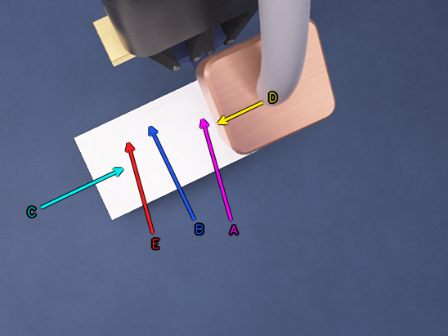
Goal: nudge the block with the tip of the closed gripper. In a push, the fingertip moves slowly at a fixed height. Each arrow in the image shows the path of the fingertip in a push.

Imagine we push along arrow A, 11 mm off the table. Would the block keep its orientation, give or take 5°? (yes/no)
no

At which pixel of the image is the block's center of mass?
(169, 147)
